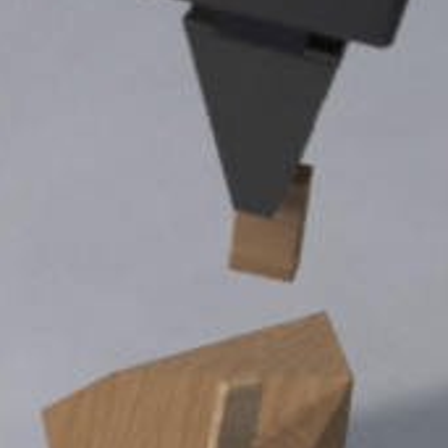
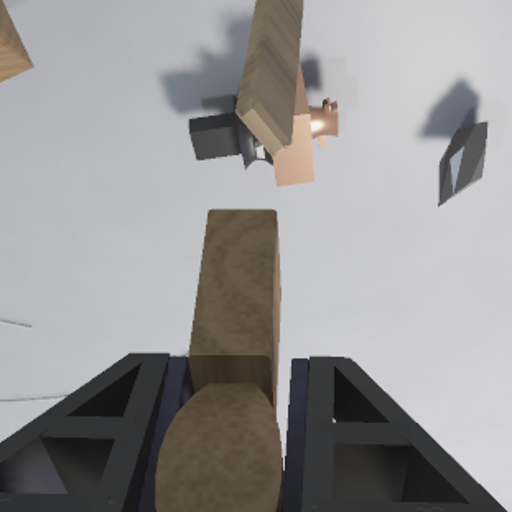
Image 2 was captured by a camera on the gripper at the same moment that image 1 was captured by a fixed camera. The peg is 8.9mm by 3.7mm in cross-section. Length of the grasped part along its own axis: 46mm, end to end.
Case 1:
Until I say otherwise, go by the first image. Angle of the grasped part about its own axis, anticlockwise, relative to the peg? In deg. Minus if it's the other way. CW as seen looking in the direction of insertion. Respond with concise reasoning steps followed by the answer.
Across its leading end, its midline runs from [231, 259] to [296, 273]
Matched to the peg, that would run from [233, 271] to [293, 261]
So it's rolled about 36° clockwise
=> -36
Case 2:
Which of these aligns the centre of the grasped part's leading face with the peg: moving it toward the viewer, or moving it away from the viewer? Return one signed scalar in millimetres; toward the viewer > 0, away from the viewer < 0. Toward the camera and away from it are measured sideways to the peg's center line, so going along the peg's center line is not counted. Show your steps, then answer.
The first image: leading end at [263, 266], peg at [242, 381]
The second image: leading end at [246, 253], peg at [263, 131]
Let g be the gap along the axis, d the offset away from the first image's camera, and s the offset to the right in the first image
s ≈ 0.1 mm
In the first image it looks 22.7 mm out along the axis: 0.82 g + 0.57 d = 22.7
In the second image it looks -0.1 mm across the axis (right is positive): -0.96 d - 0.28 s = -0.1
Solving: g = 27.6 mm, d = 0.1 mm
=> 0.1
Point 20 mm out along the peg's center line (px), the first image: [257, 299]
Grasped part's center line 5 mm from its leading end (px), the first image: [266, 245]
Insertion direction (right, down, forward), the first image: [-0.18, 0.80, 0.57]
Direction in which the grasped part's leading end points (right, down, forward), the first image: [-0.14, 0.80, 0.59]
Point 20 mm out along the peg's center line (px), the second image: [252, 215]
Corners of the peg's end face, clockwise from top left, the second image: [238, 115], [253, 104], [287, 147], [273, 157]
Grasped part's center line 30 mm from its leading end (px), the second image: [229, 462]
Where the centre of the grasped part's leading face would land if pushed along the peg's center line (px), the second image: [263, 130]
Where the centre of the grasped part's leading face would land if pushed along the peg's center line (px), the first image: [242, 381]
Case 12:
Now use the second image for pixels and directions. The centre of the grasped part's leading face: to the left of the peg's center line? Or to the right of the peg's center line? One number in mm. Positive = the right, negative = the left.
-0.1
